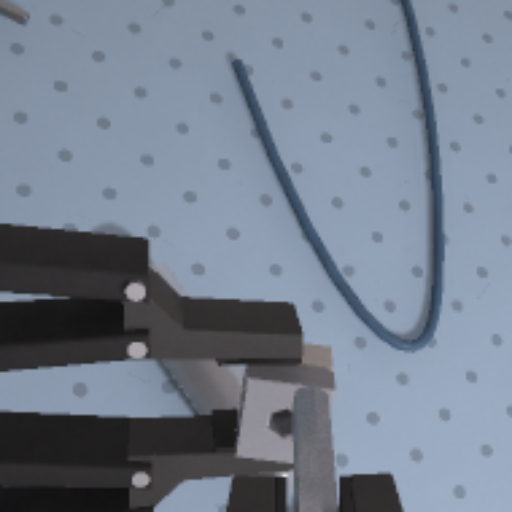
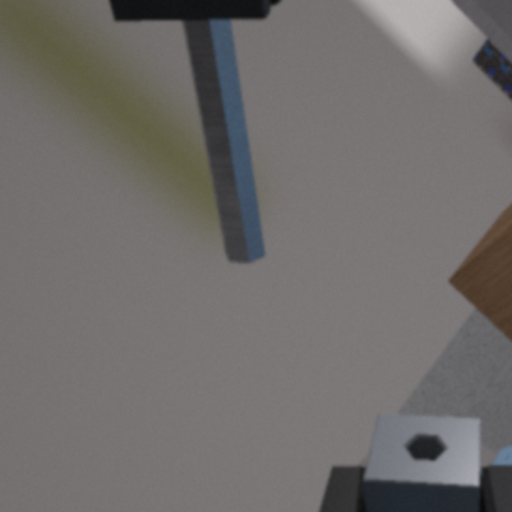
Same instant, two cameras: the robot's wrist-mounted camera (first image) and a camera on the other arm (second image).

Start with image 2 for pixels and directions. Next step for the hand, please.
Turn the held Allen key 2° counterclockwise, as seen from its rear end. Move the held Allen key 31.0 mm right and 7.3 mm towards the camera. Then guide it straight in.
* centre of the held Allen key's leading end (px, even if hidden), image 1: (310, 399)
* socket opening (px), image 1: (283, 424)
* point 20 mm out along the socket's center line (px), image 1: (284, 470)
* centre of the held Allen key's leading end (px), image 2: (245, 256)
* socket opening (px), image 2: (425, 447)
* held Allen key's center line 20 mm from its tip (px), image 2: (225, 138)
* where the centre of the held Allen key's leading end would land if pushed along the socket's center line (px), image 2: (275, 438)
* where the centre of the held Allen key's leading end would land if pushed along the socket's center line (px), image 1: (305, 308)
